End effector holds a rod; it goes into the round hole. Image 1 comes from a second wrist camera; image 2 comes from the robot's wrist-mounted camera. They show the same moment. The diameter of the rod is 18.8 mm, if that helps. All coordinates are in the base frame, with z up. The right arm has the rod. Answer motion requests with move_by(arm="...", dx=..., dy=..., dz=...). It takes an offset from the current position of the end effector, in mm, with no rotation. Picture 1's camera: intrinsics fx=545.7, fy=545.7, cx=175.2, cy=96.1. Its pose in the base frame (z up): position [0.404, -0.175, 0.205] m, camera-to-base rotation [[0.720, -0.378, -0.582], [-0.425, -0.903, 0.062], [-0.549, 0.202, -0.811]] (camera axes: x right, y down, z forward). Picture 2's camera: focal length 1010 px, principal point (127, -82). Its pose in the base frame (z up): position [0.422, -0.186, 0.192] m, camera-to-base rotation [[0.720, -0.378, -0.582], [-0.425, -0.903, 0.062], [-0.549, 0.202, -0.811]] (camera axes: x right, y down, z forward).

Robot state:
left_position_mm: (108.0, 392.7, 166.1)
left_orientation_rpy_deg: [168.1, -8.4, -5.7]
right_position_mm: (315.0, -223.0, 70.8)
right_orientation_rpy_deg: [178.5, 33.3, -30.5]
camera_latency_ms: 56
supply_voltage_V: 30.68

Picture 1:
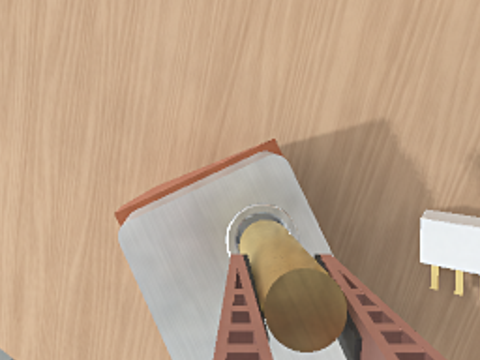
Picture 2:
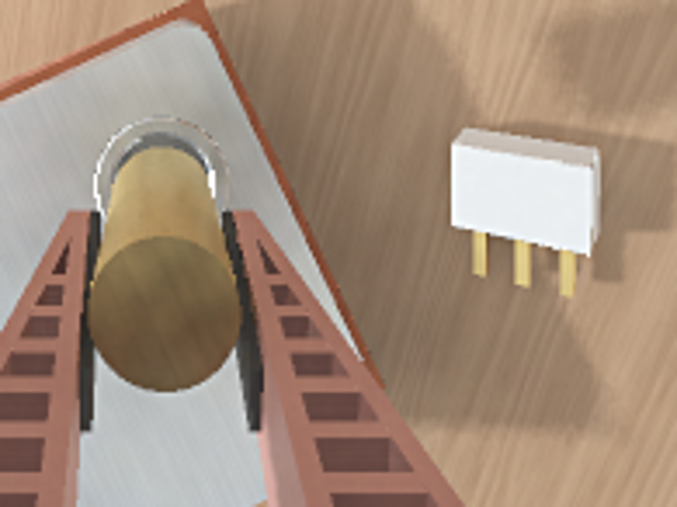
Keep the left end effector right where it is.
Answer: move_by(arm="left", dx=0.0, dy=0.0, dz=0.0)
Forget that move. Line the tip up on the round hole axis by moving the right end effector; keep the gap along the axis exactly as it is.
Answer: move_by(arm="right", dx=0.1, dy=0.1, dz=0.0)
